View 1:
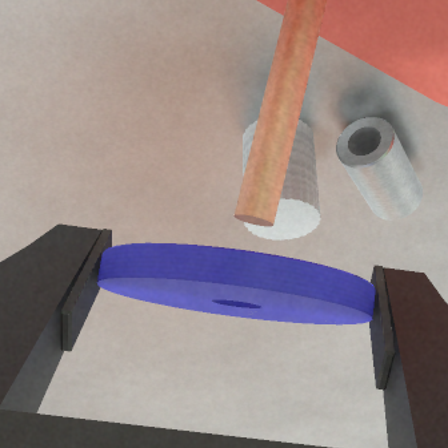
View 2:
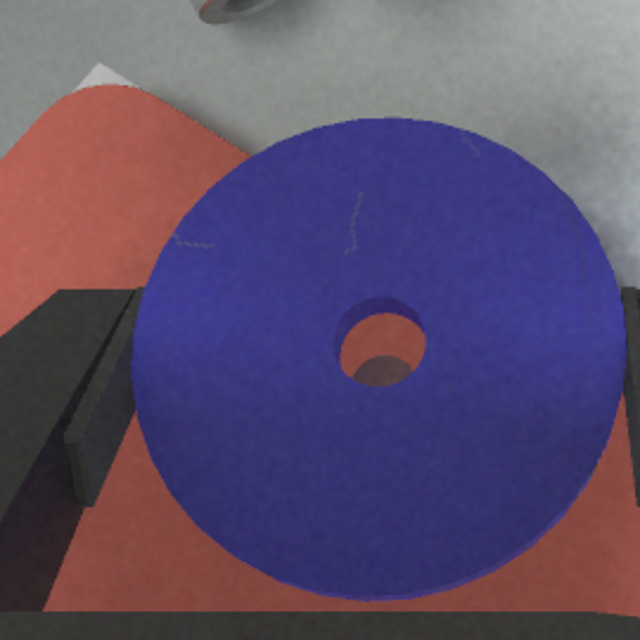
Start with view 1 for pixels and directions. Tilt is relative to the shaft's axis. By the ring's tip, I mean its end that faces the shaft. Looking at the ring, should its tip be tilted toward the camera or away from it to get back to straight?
toward

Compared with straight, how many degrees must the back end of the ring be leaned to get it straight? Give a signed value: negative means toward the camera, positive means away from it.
+2°

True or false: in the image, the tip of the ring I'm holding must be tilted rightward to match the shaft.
True
